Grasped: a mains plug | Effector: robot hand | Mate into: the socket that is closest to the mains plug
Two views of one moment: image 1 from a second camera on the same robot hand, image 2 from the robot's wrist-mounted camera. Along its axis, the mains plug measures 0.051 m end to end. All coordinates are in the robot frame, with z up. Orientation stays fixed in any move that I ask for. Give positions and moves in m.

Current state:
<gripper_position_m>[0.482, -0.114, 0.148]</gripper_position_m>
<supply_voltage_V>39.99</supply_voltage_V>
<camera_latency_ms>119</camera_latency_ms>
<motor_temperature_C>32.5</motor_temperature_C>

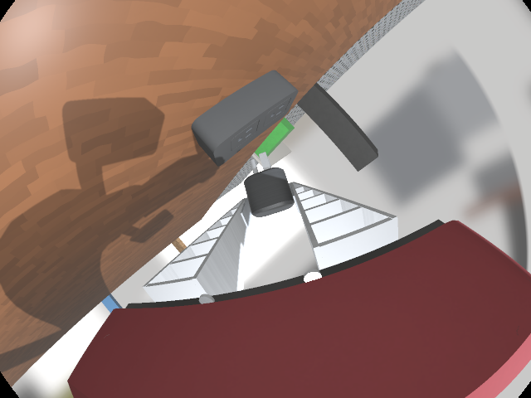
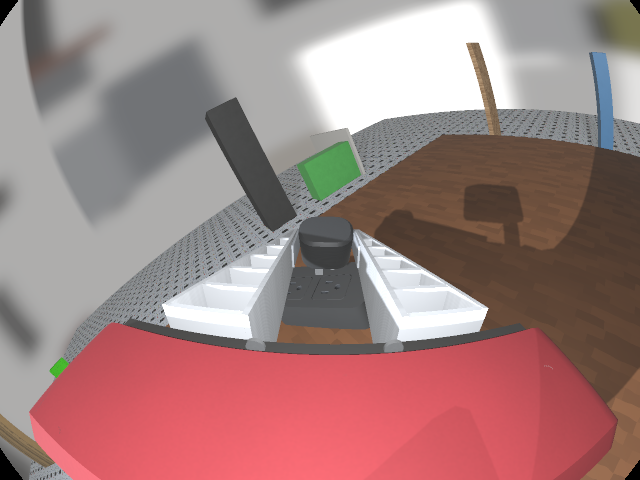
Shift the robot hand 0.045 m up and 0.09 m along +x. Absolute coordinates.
[0.572, -0.114, 0.193]
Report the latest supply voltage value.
39.99 V
